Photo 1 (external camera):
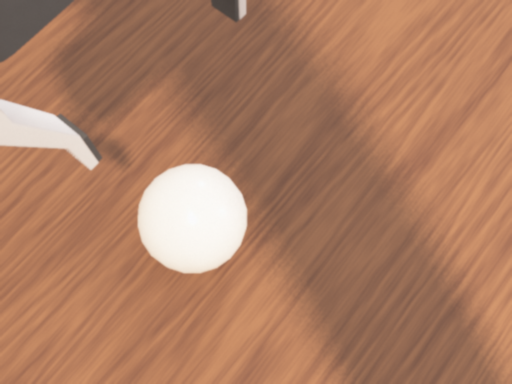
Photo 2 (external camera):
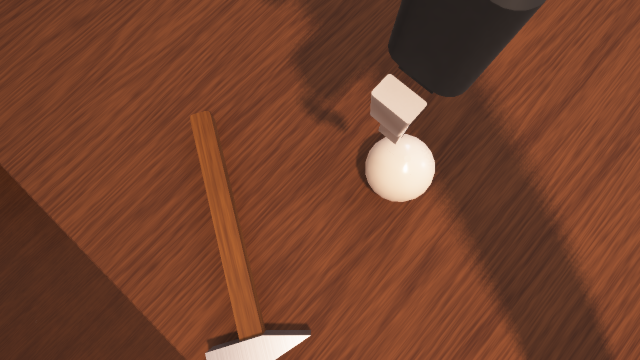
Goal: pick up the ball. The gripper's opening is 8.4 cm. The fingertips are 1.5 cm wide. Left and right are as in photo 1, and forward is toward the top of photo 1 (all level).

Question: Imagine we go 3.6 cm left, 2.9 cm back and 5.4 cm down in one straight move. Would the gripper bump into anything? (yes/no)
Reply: no
